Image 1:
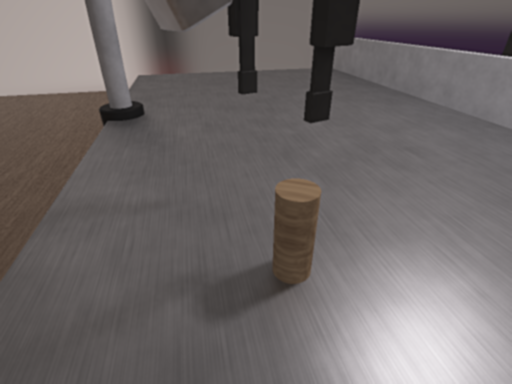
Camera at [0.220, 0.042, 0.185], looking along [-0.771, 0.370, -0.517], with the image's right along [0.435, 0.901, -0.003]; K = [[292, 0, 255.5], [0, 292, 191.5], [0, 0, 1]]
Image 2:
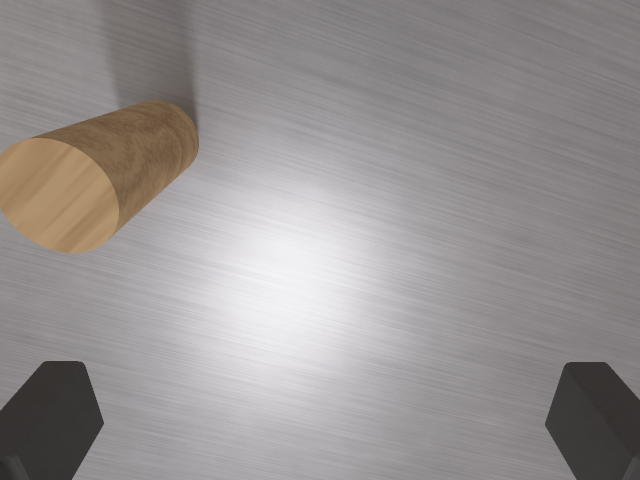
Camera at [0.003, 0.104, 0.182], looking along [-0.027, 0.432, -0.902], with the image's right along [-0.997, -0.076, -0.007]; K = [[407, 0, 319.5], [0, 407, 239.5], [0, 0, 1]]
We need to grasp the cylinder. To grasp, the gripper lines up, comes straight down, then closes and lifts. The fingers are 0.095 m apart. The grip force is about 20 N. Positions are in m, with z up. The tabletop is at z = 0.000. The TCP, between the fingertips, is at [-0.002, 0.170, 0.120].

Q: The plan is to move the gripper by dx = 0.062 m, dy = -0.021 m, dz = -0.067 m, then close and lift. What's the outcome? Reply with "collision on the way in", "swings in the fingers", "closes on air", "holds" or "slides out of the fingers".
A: holds

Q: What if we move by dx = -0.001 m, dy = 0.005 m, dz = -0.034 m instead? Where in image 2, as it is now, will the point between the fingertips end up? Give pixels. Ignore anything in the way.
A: [325, 314]

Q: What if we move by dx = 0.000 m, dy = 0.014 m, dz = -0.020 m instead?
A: [319, 376]

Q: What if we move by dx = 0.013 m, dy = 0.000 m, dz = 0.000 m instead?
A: [260, 390]

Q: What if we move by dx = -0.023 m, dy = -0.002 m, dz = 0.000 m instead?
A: [432, 393]

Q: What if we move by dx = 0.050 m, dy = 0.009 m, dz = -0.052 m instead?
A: [169, 283]

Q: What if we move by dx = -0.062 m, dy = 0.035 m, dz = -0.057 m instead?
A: [480, 354]

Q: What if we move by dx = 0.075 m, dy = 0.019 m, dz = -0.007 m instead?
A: [5, 408]
